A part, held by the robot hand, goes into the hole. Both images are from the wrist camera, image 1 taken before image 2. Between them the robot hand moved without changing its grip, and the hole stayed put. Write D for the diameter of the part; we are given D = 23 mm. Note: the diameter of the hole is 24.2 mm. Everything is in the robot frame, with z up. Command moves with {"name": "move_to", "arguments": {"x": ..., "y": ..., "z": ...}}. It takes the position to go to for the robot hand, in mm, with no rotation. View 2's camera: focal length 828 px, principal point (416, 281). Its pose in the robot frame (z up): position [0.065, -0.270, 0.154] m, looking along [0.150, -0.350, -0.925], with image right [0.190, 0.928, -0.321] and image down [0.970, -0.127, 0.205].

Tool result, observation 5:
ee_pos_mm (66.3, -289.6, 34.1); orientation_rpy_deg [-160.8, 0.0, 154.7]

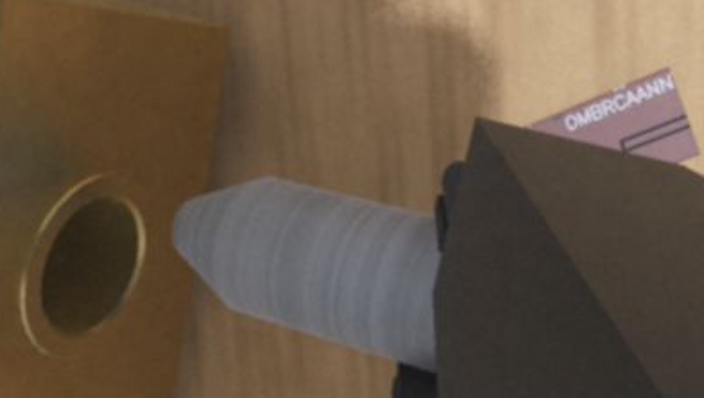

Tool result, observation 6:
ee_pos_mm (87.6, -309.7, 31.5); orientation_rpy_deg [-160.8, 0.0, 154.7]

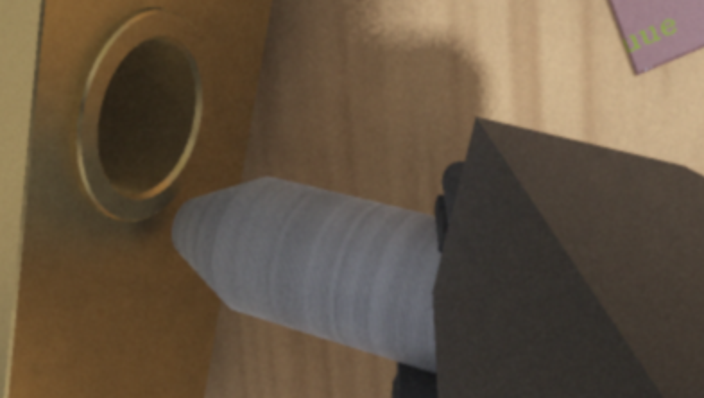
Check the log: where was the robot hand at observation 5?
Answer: (66.3, -289.6, 34.1)

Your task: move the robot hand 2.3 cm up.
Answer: {"name": "move_to", "arguments": {"x": 87.6, "y": -309.7, "z": 54.5}}
